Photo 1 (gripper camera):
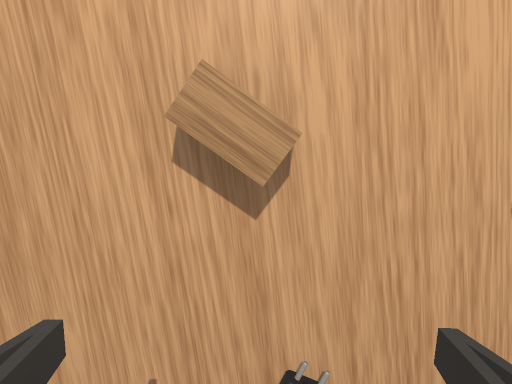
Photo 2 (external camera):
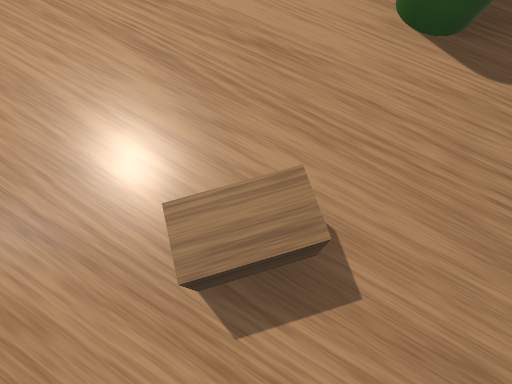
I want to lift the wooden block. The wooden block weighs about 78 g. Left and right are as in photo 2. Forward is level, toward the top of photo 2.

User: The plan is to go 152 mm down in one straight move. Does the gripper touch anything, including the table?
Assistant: No
